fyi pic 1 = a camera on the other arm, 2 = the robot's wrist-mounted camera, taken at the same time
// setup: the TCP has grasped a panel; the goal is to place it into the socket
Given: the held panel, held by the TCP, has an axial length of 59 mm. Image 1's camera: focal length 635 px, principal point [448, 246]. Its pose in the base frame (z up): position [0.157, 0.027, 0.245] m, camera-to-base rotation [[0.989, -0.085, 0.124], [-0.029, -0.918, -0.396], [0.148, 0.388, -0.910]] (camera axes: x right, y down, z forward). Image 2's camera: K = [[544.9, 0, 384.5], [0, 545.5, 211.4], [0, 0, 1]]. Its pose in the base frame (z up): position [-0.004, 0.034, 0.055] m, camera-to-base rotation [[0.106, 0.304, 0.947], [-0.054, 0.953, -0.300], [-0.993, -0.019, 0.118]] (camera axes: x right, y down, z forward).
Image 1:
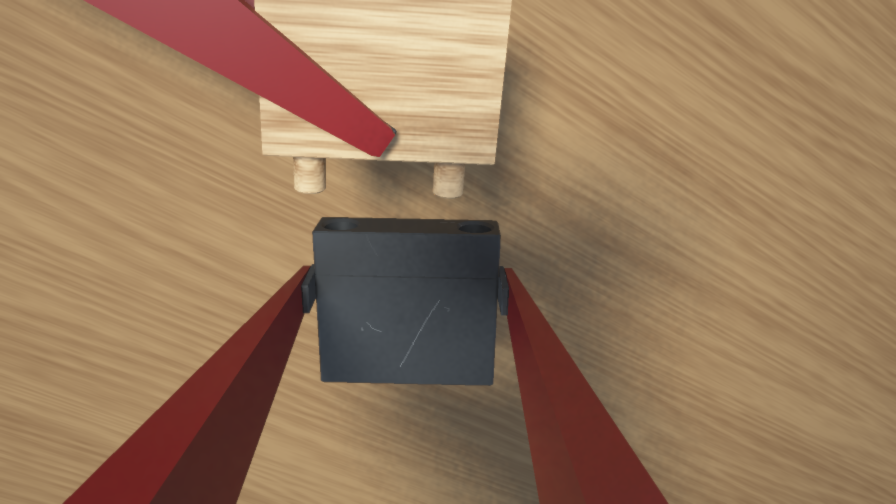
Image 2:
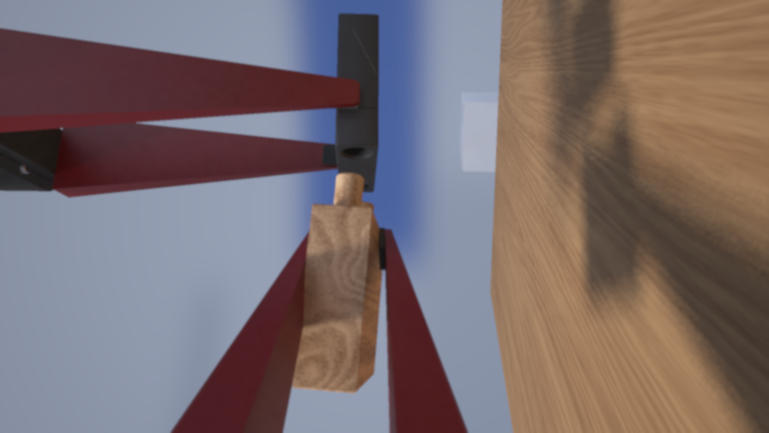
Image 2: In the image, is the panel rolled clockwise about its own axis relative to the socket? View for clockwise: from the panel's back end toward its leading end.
No
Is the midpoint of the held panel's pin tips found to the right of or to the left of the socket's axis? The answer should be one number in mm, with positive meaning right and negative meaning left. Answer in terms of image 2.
0.2
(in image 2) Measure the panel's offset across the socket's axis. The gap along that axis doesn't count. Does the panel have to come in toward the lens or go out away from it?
out
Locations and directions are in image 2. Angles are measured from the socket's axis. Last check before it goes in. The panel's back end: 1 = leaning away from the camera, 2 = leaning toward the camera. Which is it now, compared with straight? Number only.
1
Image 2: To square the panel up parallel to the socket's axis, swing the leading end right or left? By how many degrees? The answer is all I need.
Left, 4.4 deg
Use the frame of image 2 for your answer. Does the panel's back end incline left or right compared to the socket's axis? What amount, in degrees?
Left, 4.4 deg
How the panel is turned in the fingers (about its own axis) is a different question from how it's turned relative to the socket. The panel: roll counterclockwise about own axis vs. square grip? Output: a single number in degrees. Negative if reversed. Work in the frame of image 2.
4.7
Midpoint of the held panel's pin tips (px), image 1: [379, 191]
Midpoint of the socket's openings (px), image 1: [407, 225]
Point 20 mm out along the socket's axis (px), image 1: [407, 151]
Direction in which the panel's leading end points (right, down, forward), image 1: [-0.07, 0.91, 0.42]
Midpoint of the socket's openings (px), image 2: [356, 172]
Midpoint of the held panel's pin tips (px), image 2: [357, 191]
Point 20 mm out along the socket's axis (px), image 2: [356, 229]
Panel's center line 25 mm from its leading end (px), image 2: [350, 268]
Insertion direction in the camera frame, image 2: [0.00, -0.97, 0.25]
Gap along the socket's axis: 9.0 mm
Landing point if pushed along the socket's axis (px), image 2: [357, 164]
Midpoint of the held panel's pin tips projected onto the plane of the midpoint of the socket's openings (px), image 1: [380, 224]
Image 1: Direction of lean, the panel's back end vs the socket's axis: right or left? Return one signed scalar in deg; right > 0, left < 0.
2.6
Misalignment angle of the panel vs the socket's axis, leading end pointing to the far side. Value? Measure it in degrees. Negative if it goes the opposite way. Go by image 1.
4.7
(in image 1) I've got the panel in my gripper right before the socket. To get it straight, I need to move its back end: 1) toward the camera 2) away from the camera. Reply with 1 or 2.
2
